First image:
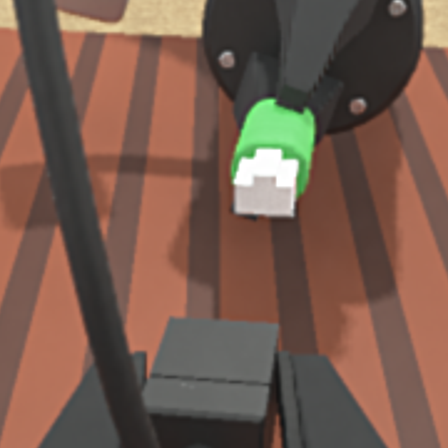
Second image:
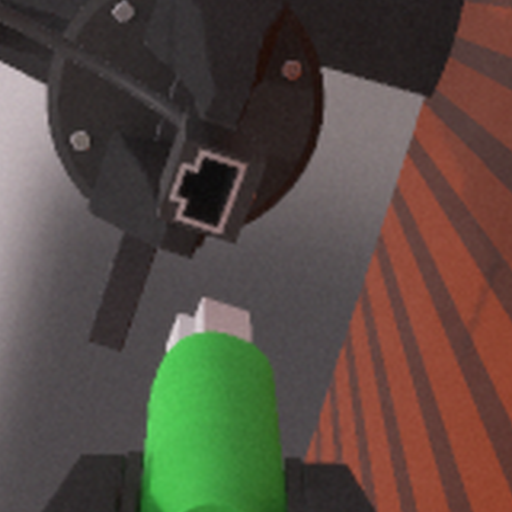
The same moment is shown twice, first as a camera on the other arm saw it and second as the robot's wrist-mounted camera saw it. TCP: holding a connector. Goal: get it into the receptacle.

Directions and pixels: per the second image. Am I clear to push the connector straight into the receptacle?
Yes. It's lined up and straight, so guide it straight in.
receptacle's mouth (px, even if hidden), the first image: x=223, y=366
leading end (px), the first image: x=263, y=199
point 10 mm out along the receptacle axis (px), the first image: x=231, y=332
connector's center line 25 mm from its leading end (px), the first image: x=273, y=158
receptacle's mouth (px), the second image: x=210, y=192
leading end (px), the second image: x=211, y=340
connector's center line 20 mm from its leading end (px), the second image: x=211, y=408
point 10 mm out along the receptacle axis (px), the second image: x=210, y=210
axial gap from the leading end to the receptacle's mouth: 65 mm
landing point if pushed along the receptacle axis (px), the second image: x=210, y=192
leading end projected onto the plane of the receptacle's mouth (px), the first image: x=223, y=366
